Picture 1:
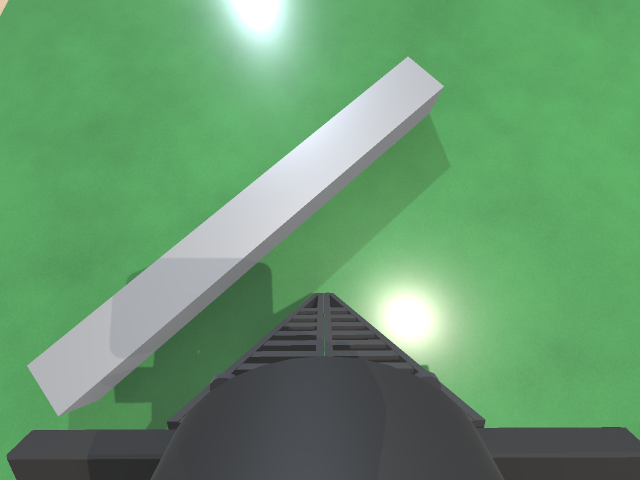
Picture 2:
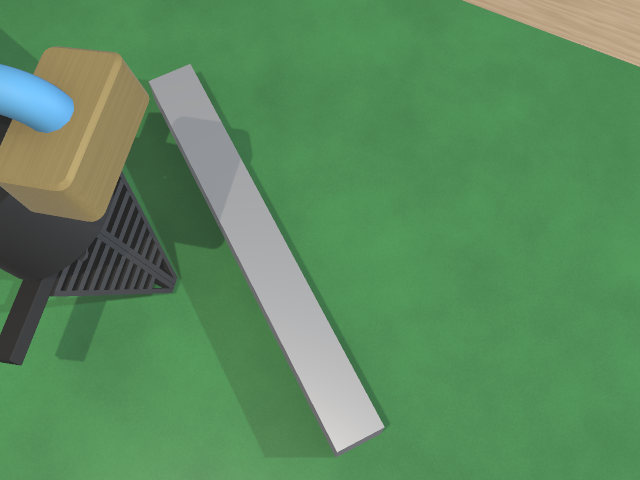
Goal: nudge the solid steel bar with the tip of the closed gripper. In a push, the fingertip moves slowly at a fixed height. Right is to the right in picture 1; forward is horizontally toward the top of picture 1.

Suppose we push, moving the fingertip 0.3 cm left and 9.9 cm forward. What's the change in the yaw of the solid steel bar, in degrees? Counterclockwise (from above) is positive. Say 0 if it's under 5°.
22

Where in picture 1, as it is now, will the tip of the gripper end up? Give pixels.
(317, 96)
